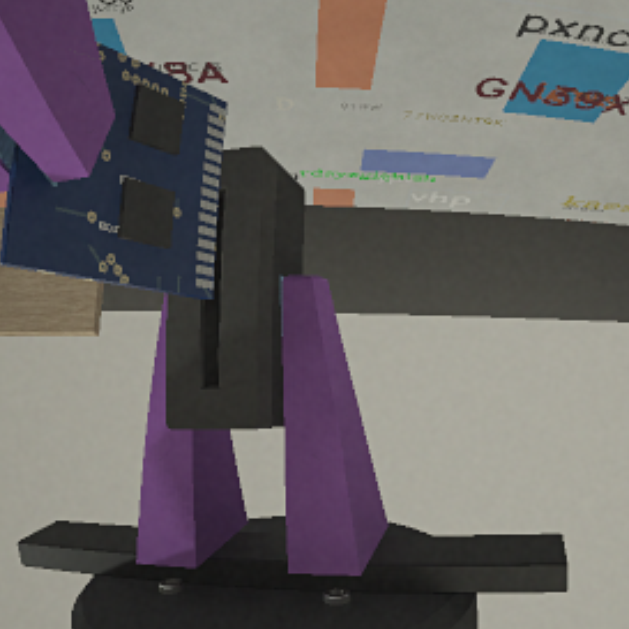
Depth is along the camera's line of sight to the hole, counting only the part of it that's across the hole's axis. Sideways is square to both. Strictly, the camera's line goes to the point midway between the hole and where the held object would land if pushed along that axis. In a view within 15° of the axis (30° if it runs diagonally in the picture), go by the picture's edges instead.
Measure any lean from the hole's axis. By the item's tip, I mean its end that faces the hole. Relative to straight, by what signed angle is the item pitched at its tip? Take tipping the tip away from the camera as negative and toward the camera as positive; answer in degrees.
+19°
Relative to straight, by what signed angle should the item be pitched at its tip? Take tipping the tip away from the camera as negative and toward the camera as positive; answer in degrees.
-19°
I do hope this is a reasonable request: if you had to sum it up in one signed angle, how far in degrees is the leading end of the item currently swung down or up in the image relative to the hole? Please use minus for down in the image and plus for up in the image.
+10°
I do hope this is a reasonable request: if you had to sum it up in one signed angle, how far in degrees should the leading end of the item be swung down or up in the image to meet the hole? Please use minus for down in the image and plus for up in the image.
-10°
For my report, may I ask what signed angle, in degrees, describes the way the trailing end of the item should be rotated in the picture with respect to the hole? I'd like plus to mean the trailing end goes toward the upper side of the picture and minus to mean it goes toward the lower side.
+10°
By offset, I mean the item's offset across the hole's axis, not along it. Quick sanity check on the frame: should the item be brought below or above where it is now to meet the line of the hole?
Below
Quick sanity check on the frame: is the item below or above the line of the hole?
Above
